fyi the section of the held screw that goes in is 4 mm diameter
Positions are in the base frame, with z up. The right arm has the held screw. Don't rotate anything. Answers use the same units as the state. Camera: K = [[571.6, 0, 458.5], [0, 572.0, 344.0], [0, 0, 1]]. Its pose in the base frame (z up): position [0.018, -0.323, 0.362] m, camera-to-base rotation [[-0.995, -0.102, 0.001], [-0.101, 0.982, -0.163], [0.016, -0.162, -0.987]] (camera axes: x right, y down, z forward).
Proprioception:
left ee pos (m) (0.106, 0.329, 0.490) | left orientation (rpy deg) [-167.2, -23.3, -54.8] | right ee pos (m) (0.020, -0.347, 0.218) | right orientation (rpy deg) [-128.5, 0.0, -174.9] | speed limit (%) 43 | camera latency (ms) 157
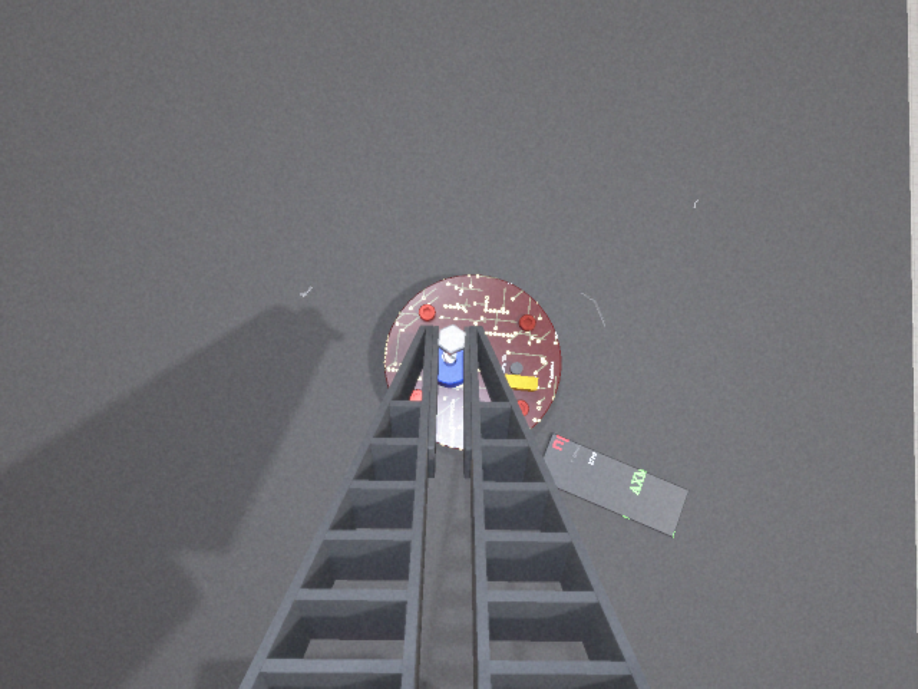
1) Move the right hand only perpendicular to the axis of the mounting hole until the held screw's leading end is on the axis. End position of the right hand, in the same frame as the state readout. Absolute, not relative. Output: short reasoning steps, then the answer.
Now at (0.020, -0.347, 0.218)
Move by (0.000, -0.002, 0.000)
x: 0.020 + 0.000 = 0.020
y: -0.347 - 0.002 = -0.349
z: 0.218 + 0.000 = 0.218
Answer: (0.020, -0.349, 0.218)
